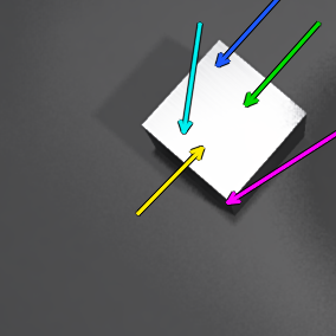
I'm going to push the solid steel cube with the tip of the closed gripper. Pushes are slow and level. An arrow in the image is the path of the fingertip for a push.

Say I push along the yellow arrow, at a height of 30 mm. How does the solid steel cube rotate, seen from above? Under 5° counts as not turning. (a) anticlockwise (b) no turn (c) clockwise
b
